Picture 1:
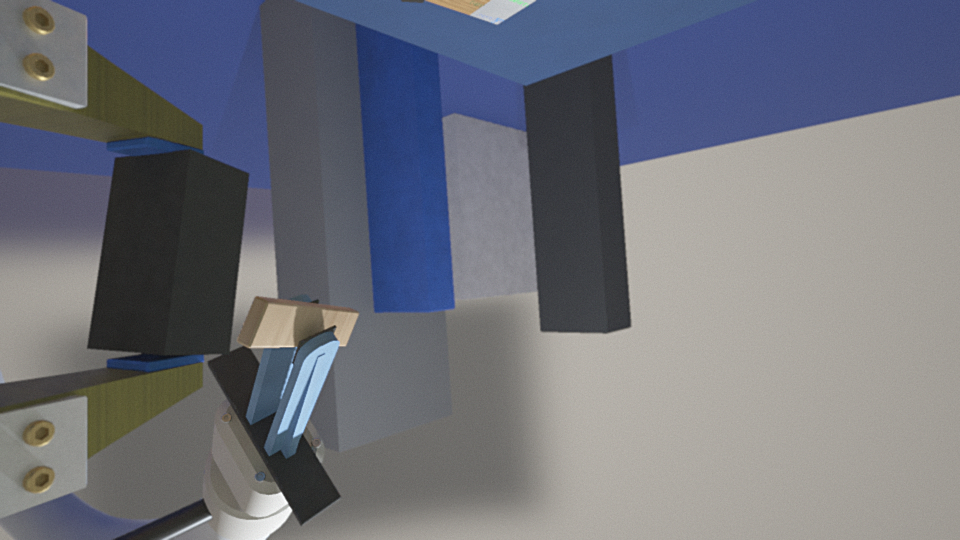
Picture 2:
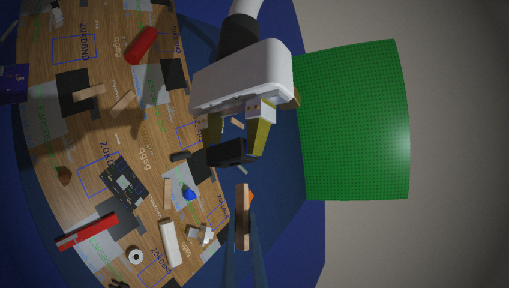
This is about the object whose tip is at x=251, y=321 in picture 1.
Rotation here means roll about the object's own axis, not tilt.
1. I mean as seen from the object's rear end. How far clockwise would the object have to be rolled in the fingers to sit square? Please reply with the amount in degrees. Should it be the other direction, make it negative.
-29.3

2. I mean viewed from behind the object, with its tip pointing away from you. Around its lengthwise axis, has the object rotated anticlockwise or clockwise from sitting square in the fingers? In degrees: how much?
29.3° clockwise
